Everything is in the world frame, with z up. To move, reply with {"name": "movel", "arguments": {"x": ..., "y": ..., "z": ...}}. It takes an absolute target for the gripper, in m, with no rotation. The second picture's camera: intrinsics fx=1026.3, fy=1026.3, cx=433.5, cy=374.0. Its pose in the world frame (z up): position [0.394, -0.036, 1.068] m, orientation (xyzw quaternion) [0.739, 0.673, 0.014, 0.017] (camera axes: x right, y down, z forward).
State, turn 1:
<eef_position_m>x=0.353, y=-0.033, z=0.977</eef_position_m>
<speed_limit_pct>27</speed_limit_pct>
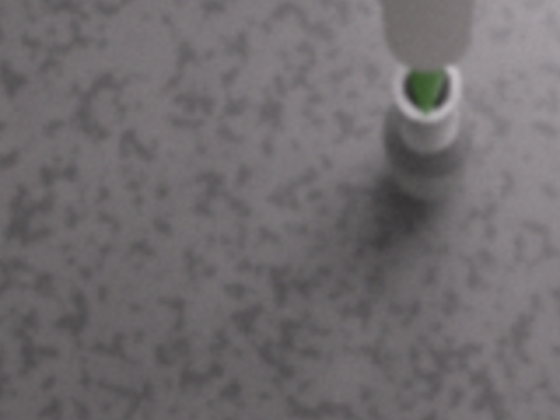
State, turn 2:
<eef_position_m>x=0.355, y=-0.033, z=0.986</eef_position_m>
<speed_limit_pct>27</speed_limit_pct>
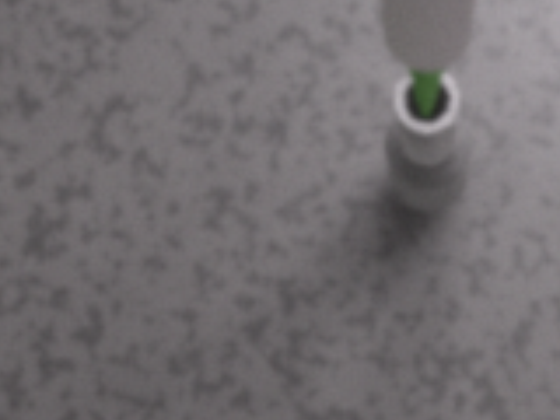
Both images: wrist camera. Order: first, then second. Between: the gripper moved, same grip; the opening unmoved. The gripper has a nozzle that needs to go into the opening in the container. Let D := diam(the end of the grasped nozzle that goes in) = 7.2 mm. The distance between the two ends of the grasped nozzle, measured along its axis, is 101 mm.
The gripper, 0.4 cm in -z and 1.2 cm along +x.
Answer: {"name": "movel", "arguments": {"x": 0.367, "y": -0.033, "z": 0.982}}
